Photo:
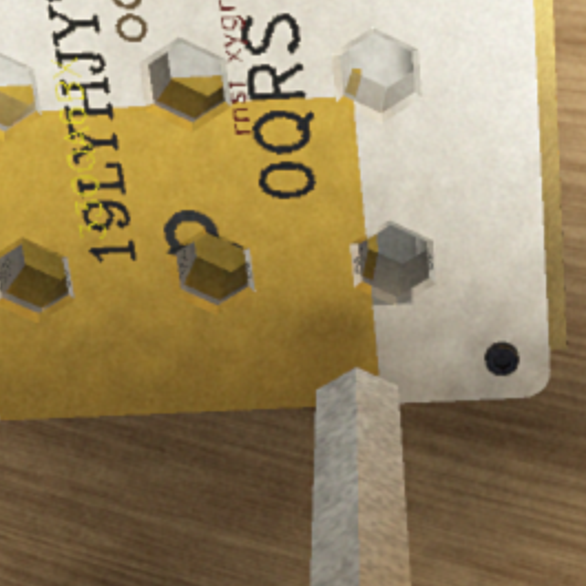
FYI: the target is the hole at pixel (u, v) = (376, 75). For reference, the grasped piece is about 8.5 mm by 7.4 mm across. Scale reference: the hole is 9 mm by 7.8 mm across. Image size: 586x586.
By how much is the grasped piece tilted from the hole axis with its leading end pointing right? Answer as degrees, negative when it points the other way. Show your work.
Leading end at [358, 405]
20 mm back along its center line: [360, 532]
If it were straight, that would be at [335, 527]
The difference has a component of 25.6 px right
At about 12.52 px/mm, that's 25.6 / 12.52 = 2.0 mm
Its tail end leans asin(2.0 / 20) = 6° that way, so its leading end points left
So: -6
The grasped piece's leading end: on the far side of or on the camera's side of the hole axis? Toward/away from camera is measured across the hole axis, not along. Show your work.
Leading end at [358, 405], hole at [376, 75]
Gap along the axis ≈ 36.3 mm
Pushed straight in, it lands at [387, 249]
Its miss has a component of 166.5 px away from the camera
Scale that way ≈ 8.48 px/mm
Offset = 166.5 / 8.48 = 19.6 mm
So: Far side
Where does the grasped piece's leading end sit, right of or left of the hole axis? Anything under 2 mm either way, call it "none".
Right
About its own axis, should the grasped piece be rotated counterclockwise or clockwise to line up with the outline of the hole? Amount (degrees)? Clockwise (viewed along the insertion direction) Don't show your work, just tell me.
Counterclockwise, 2°
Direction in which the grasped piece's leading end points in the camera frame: [-0.10, -0.42, 0.90]
